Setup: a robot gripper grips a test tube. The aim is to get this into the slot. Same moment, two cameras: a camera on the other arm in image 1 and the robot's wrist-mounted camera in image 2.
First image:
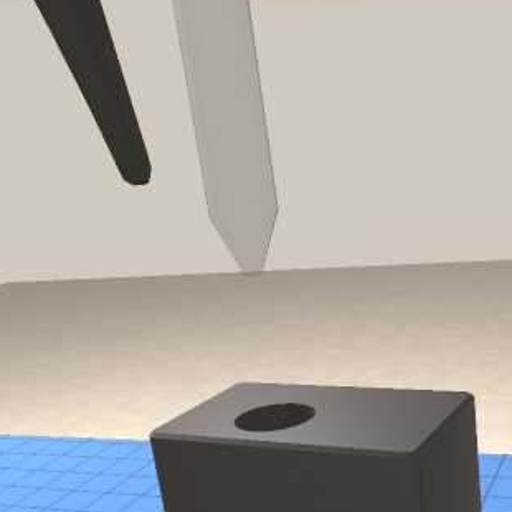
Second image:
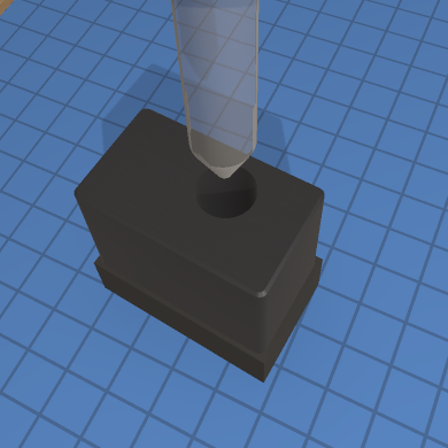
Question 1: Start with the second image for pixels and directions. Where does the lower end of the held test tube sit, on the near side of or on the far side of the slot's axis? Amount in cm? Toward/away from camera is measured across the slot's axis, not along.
1.49 cm to the near side
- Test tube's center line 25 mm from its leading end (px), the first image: (238, 176)
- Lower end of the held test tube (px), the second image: (224, 171)
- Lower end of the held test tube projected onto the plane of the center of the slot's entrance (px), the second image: (229, 230)
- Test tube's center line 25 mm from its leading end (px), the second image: (221, 117)
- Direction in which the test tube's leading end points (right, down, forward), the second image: [0.07, 0.58, 0.81]
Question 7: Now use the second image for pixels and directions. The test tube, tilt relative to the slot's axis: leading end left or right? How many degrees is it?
1° left
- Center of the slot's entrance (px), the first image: (274, 416)
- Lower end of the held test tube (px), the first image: (253, 275)
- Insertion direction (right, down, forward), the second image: [0.08, 0.58, 0.81]
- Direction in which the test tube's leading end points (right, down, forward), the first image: [0.11, 0.95, 0.31]
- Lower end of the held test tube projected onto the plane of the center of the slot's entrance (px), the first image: (271, 399)
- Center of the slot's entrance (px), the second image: (225, 190)
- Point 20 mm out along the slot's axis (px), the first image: (263, 341)
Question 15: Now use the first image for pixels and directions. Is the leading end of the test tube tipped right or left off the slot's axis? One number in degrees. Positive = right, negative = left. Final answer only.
1
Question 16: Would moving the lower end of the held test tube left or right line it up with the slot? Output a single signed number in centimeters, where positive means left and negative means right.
-0.02
